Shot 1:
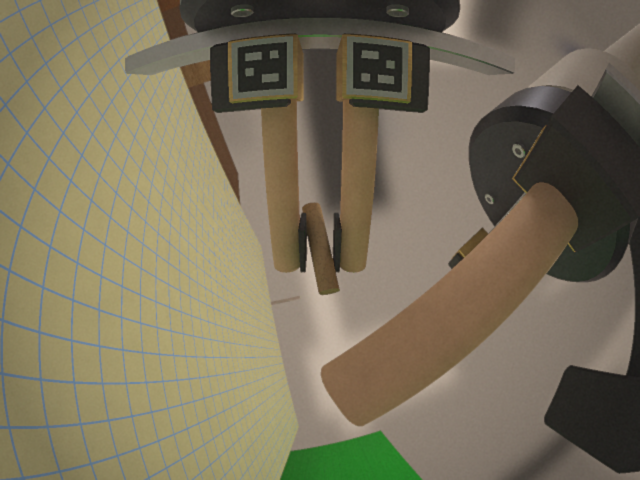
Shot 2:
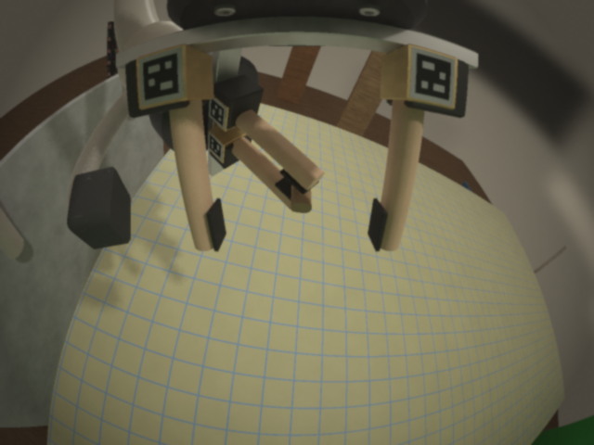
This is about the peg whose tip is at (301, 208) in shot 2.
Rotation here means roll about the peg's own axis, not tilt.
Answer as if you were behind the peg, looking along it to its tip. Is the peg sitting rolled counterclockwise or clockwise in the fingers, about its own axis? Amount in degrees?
Clockwise, 10°

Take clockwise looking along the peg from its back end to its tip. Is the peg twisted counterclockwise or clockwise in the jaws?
Clockwise

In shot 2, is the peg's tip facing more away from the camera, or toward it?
Toward
